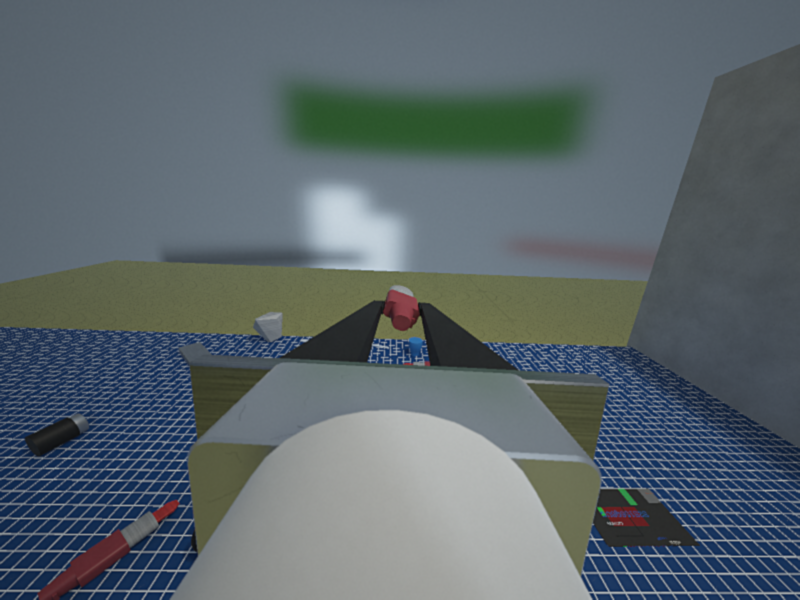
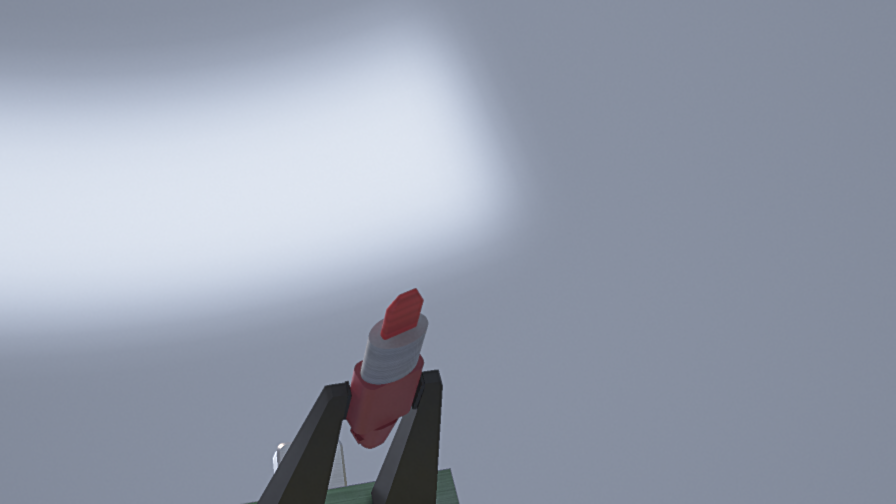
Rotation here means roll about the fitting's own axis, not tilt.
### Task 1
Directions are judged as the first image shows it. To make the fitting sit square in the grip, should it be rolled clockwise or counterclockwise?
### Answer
counterclockwise
